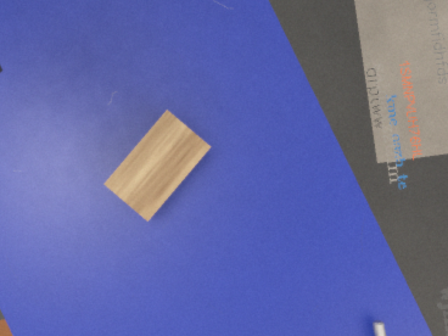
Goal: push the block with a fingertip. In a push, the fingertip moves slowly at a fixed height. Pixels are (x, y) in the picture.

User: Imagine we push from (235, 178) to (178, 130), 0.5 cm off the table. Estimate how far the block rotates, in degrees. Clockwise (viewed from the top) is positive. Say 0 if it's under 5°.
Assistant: -46
